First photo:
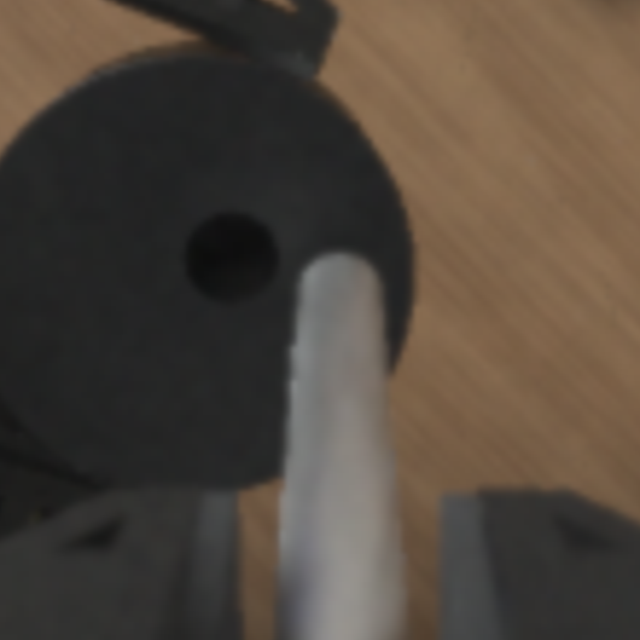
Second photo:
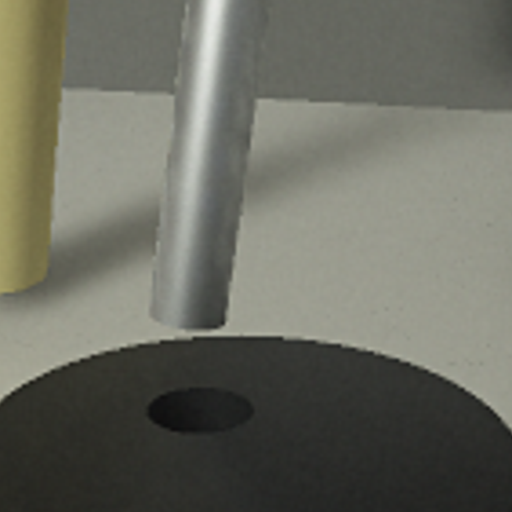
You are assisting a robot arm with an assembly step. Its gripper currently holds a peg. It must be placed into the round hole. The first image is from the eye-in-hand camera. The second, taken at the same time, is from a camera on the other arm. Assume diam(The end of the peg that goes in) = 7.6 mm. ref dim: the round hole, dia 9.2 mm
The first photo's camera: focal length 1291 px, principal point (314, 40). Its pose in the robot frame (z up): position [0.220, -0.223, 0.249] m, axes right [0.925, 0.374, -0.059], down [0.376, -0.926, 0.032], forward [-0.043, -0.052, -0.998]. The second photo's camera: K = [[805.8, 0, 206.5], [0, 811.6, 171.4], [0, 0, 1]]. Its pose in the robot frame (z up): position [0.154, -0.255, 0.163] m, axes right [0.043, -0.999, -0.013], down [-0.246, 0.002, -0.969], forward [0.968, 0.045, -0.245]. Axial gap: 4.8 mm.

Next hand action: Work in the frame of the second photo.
Tilt the peg's rear end 8 degrees left, pivoting on its leading end. Move the peg 1.0 mm right and 10.3 mm towards the camera. Then slide it straight in.
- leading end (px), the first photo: (340, 293)
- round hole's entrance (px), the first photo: (231, 258)
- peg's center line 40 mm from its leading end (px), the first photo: (340, 540)
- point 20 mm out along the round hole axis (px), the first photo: (227, 317)
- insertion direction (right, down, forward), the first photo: [-0.05, -0.07, 1.00]
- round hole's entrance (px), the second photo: (200, 409)
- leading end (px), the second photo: (187, 316)
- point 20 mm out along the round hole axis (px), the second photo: (197, 175)
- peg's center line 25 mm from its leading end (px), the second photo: (221, 56)
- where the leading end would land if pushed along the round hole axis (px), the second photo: (188, 364)
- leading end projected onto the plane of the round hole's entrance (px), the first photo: (337, 279)
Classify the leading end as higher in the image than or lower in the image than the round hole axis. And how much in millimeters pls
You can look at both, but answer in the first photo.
lower, 2.2 mm
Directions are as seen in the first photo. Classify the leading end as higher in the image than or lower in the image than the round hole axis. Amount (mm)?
lower, 2.2 mm
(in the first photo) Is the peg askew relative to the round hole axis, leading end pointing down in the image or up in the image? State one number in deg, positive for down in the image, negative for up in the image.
-7
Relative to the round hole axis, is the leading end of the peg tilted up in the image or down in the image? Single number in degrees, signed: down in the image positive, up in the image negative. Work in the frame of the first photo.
-7
